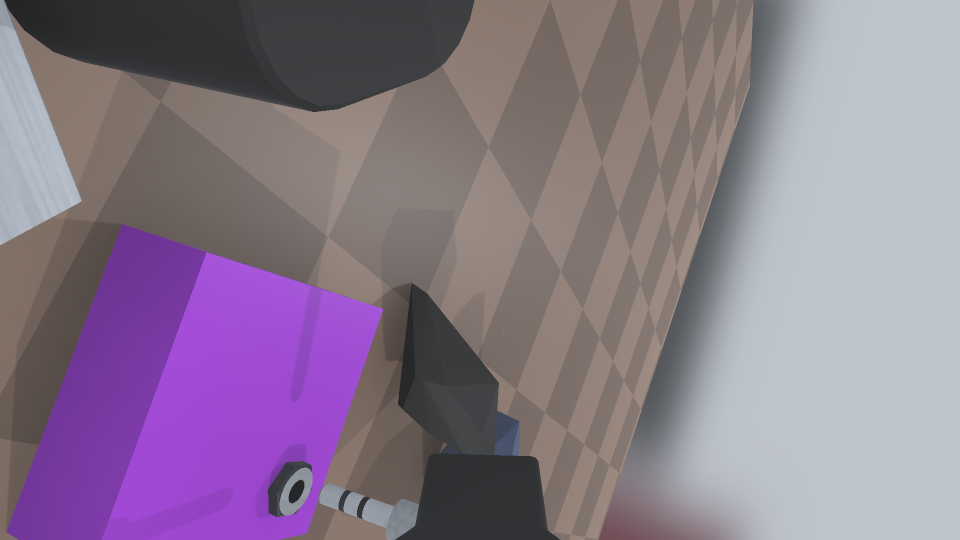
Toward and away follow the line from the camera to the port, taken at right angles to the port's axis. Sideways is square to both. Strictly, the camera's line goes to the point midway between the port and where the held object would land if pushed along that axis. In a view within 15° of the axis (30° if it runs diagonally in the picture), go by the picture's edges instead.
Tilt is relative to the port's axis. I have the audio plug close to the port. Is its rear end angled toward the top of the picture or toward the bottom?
Top
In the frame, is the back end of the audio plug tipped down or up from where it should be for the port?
up
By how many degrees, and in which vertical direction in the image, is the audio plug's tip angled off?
4° down
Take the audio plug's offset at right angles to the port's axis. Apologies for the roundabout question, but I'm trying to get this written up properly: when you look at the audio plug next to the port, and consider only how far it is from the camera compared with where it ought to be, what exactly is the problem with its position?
It's too close to the camera
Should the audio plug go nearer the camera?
No
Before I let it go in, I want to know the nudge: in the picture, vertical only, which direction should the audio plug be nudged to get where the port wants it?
Down
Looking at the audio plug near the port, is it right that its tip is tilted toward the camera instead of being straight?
Yes
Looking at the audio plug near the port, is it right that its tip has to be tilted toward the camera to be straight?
No
